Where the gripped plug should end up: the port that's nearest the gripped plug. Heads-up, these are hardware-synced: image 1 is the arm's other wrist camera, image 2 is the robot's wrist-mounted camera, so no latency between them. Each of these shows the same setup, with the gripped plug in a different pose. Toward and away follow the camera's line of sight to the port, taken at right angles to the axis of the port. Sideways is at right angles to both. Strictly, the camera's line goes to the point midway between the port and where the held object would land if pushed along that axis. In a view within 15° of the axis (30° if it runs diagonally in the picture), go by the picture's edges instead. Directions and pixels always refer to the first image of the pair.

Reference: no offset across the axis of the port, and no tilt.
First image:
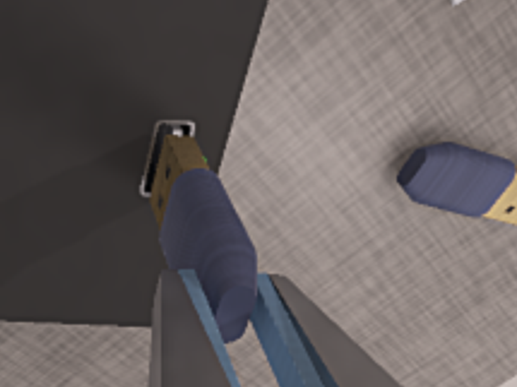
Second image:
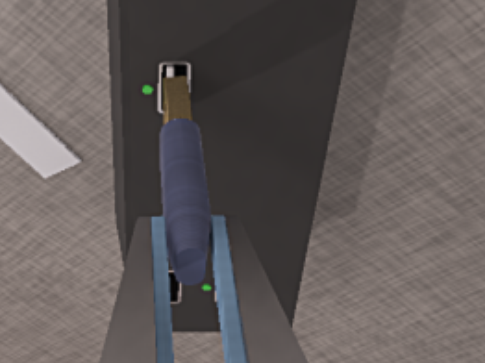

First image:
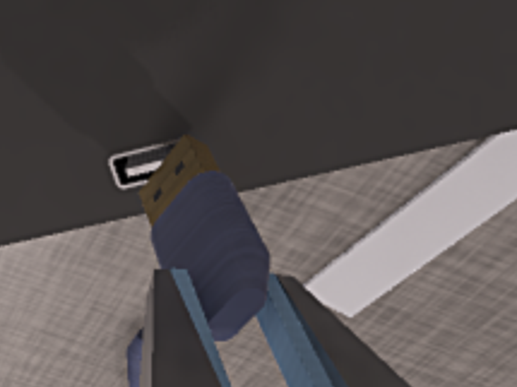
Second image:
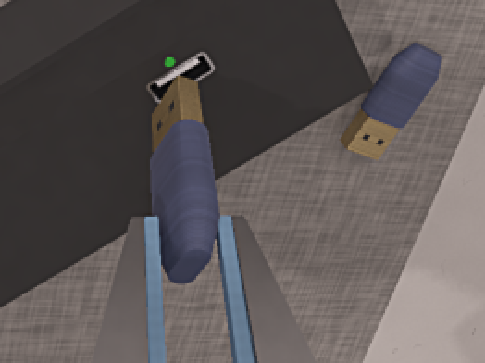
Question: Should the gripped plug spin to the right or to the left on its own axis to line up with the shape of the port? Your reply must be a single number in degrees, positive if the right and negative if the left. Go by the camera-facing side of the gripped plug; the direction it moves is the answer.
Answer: 37
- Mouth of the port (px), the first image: (154, 163)
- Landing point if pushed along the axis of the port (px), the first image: (172, 157)

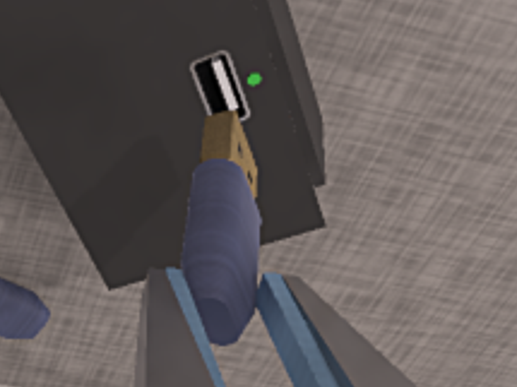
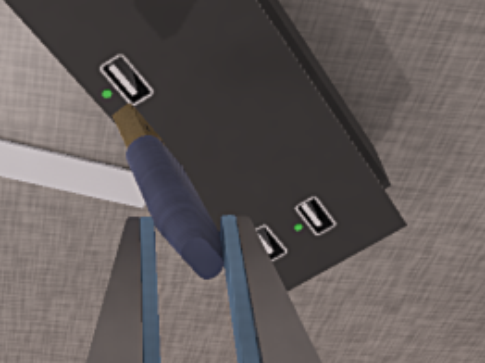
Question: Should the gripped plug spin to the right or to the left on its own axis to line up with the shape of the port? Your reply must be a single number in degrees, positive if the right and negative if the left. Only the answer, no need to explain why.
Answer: -1
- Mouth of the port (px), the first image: (220, 90)
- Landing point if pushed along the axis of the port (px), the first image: (220, 90)
